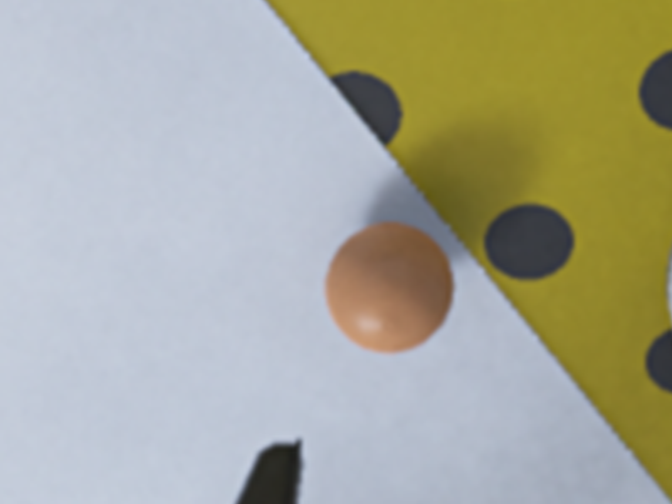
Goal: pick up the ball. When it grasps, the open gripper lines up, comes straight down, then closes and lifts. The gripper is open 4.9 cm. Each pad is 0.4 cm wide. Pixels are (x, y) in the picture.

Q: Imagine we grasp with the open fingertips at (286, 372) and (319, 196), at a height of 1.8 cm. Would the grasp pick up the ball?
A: No.
